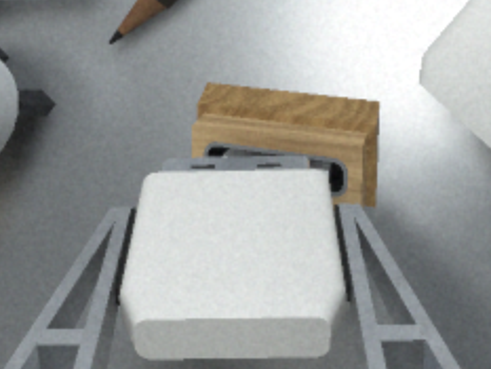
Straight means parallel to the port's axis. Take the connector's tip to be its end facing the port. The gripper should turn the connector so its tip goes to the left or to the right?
So the tip goes to the right.
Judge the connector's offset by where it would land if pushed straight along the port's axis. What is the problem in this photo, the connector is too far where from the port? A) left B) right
A
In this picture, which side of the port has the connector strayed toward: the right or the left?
It has strayed toward the left.
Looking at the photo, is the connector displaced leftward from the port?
Yes
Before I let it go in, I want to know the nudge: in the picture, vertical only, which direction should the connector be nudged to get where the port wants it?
Down
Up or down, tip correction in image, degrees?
Down 17°
